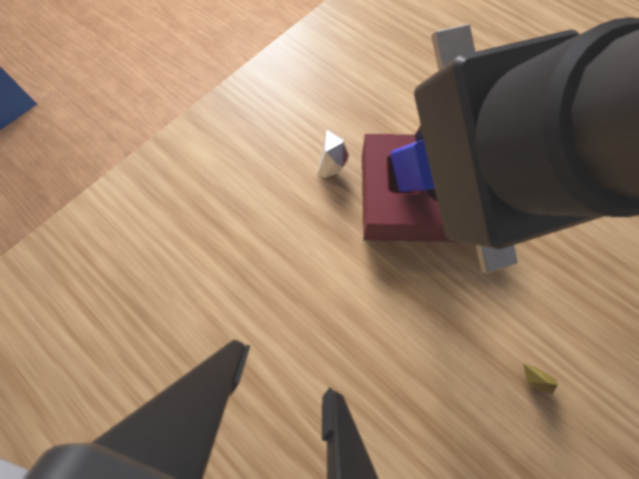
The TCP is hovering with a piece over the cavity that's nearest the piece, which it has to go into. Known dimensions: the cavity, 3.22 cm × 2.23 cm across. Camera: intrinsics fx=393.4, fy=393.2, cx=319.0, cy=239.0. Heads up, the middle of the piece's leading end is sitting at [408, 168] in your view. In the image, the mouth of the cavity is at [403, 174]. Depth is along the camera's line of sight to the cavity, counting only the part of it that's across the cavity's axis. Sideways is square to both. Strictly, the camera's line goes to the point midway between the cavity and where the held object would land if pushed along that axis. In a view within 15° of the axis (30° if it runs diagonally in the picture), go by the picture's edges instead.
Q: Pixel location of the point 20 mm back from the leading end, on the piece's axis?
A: [419, 166]
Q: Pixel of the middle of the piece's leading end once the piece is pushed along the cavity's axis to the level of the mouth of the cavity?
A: [405, 174]
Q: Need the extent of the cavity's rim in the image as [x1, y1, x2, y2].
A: [387, 156, 419, 192]
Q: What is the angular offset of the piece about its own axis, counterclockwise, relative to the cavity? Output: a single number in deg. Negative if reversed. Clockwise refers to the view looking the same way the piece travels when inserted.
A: 19
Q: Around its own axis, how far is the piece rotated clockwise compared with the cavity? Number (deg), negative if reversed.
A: -19
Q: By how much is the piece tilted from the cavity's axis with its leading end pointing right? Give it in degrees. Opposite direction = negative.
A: -19
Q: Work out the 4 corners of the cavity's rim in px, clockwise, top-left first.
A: [387, 156], [416, 156], [419, 192], [389, 192]
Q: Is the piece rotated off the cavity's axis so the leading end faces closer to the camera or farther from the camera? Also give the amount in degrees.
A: 22° farther
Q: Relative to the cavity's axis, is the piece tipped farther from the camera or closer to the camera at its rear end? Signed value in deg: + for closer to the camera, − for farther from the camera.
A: 22
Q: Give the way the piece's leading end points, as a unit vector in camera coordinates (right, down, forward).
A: [-0.17, -0.09, 0.98]
